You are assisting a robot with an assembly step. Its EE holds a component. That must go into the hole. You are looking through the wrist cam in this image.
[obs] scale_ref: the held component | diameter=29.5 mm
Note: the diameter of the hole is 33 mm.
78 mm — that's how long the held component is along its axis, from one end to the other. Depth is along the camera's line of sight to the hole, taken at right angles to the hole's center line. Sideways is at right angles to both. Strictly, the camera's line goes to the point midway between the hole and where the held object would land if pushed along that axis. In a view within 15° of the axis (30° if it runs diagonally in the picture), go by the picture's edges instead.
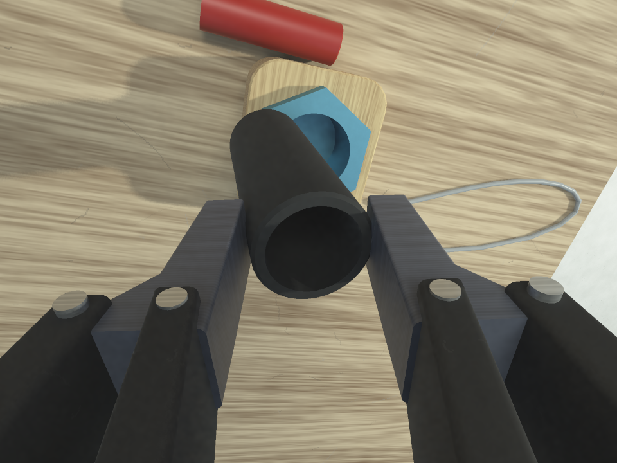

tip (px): (266, 146)
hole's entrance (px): (312, 153)
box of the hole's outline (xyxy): [273, 113, 349, 190]
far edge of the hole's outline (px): (329, 185)
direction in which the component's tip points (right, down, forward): [-0.24, -0.50, 0.83]
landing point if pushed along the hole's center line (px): (266, 145)

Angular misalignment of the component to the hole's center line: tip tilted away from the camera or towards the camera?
towards

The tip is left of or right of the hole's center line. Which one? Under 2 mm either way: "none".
left

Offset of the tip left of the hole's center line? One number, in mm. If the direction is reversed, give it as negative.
15

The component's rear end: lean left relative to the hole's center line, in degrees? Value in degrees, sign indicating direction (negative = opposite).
-0.9

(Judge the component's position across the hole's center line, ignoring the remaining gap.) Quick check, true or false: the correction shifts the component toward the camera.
False

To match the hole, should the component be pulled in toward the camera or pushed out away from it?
Pushed out
